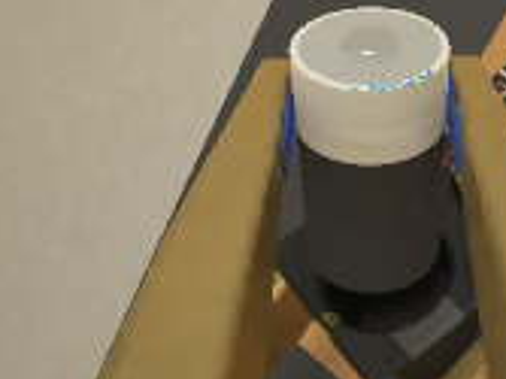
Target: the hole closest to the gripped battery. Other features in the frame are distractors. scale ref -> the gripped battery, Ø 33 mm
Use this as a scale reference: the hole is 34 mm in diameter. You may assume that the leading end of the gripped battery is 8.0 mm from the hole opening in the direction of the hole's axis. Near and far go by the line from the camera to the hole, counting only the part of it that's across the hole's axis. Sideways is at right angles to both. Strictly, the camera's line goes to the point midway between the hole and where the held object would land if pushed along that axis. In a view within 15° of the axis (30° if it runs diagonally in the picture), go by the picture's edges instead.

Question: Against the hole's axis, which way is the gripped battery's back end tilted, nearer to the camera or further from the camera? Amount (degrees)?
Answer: 5° further

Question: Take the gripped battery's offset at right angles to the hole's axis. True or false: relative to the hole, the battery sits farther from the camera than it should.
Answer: True

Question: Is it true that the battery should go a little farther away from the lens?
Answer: No

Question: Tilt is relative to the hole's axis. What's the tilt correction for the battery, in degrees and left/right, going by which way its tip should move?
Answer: 20° right

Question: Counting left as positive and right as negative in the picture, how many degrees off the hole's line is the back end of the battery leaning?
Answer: -20°
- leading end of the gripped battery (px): (373, 244)
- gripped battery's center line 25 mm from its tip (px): (371, 173)
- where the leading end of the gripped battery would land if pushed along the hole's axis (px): (382, 258)
